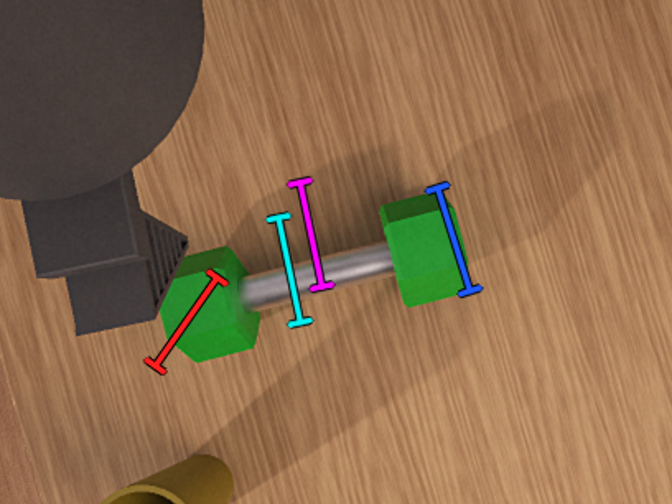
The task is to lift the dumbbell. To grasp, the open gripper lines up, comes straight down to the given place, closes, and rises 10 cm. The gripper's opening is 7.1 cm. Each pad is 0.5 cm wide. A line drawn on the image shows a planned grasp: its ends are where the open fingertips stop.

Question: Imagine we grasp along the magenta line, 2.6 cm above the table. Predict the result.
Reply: A finger hits the dumbbell on the way in.
